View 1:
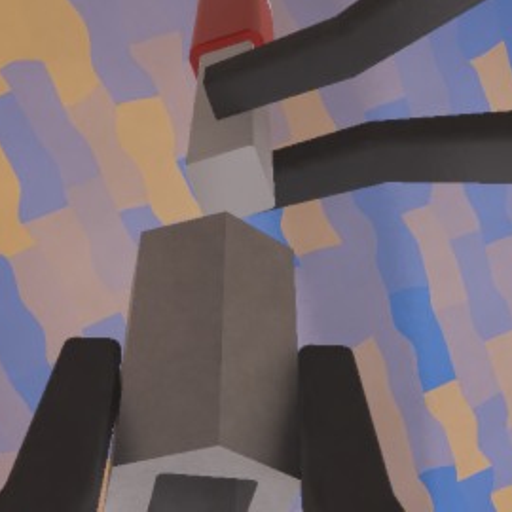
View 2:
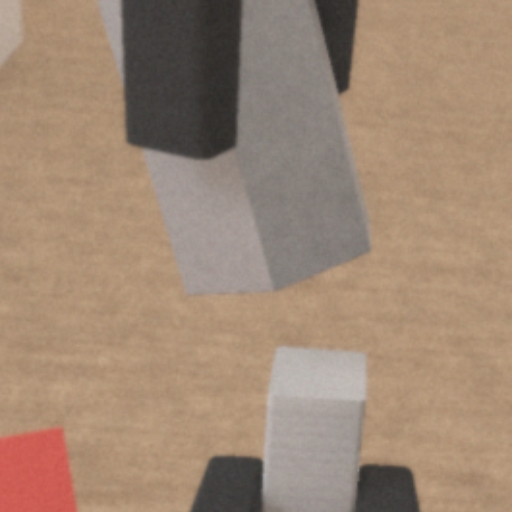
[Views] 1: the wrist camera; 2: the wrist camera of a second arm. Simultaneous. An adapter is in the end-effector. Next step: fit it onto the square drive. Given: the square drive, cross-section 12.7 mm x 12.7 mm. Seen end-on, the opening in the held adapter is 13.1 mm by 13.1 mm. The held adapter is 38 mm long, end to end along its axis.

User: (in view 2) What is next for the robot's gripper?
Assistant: Tilt the adapter's rear end 18° right and 8° closer to the camera, pivoting on its leading end. Turn it 29° counterclockwise, as seen from its rear end. Shift the adapter 5.9 mm right and 5.2 mm closer to the camera. Then push it straight on.
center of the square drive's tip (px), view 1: (230, 186)
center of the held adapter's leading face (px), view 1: (211, 267)
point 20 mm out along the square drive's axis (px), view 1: (228, 245)
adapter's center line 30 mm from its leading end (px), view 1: (203, 441)
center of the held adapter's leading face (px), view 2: (283, 258)
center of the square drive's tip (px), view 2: (319, 372)
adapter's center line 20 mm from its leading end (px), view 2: (244, 115)
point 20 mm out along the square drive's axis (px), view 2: (330, 236)
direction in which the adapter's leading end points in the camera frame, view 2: [0.23, 0.95, 0.23]
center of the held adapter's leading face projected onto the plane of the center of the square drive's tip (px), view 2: (277, 350)
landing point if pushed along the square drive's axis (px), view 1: (214, 224)
